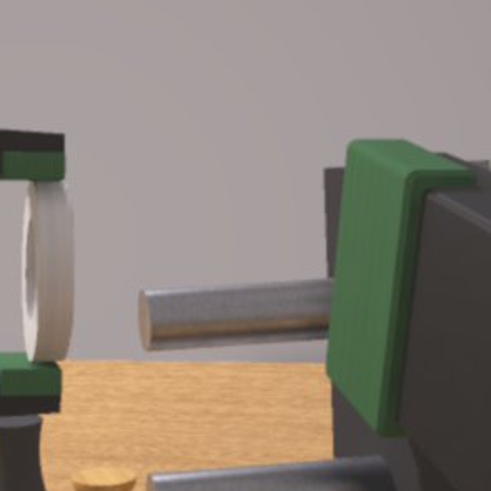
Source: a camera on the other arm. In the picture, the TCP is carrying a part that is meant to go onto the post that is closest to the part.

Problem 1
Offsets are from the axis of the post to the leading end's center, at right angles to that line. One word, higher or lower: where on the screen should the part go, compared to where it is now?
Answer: lower

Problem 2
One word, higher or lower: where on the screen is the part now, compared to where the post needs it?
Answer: higher

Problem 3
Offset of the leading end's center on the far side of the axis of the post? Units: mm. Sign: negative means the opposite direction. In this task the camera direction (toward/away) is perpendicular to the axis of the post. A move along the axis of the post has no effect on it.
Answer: -1.7

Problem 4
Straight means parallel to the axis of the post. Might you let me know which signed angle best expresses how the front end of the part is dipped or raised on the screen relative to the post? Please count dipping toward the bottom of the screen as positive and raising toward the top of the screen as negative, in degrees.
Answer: +4°

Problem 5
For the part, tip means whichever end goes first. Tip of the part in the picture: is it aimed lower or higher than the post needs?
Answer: lower
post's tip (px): [143, 320]
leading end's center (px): [62, 270]
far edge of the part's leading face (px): [52, 273]
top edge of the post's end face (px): [141, 289]
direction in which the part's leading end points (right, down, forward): [0.99, 0.01, 0.10]
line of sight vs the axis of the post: 79°
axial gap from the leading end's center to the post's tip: 20.0 mm
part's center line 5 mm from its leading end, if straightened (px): [43, 272]
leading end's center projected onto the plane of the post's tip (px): [141, 266]
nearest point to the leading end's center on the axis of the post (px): [65, 325]
